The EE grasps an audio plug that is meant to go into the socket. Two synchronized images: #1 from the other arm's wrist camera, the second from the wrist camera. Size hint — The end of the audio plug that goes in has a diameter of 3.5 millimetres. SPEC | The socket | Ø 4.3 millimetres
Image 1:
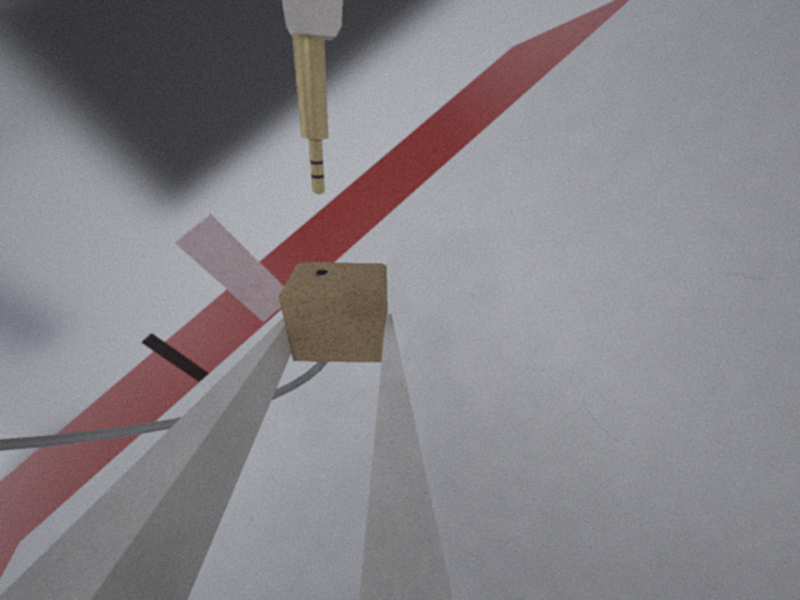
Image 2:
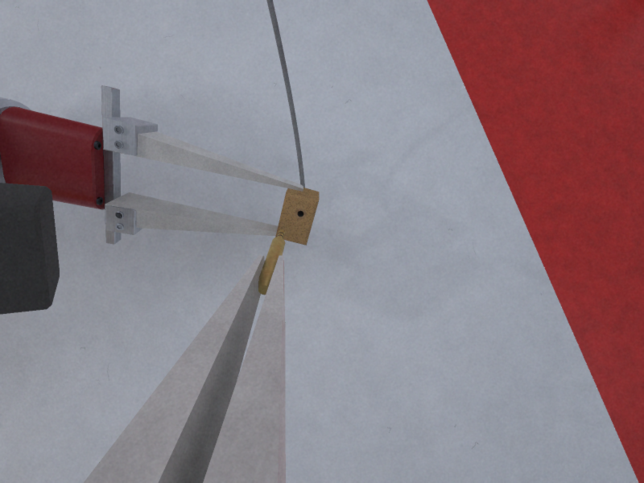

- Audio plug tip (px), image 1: (318, 193)
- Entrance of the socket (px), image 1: (321, 272)
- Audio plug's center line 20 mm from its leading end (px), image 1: (313, 110)
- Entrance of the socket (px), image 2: (300, 213)
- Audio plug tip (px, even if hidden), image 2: (281, 231)
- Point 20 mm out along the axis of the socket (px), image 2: (298, 223)
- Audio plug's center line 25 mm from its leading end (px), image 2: (275, 252)
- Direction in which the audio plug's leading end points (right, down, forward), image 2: [-0.01, -0.43, 0.90]
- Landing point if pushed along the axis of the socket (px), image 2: (287, 216)
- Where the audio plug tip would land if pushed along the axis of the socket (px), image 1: (330, 284)
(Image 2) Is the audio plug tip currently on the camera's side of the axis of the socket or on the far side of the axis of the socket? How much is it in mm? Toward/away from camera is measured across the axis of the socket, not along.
5 mm to the far side
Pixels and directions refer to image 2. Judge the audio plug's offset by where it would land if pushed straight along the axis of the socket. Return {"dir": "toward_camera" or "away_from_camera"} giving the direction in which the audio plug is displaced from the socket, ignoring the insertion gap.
{"dir": "away_from_camera"}
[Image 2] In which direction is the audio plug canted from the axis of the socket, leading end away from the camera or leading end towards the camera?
Towards
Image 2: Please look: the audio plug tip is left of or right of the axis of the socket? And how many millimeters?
8 mm left
